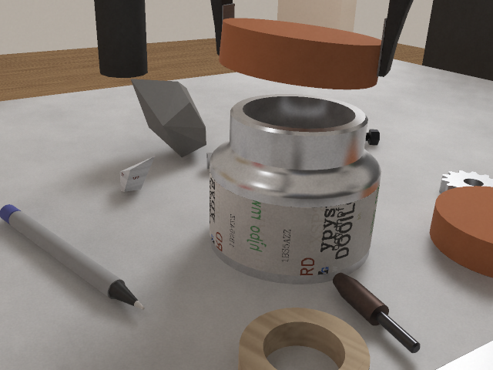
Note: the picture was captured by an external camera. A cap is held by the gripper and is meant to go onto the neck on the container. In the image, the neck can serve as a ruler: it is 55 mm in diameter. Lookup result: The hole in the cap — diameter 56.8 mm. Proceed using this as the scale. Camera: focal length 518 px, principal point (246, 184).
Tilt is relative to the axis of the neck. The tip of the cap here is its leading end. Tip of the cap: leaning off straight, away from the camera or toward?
Toward

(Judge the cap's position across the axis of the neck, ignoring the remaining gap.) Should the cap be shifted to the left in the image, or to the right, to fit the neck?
It should be shifted to the right.

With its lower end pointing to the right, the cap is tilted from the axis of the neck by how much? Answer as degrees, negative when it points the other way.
-5

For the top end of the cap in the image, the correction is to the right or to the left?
left
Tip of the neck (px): (298, 110)
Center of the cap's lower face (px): (297, 70)
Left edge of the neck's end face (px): (233, 106)
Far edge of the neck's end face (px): (299, 94)
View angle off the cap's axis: 81°
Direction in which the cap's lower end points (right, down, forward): [-0.12, 0.92, 0.38]
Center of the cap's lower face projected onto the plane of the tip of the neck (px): (294, 110)
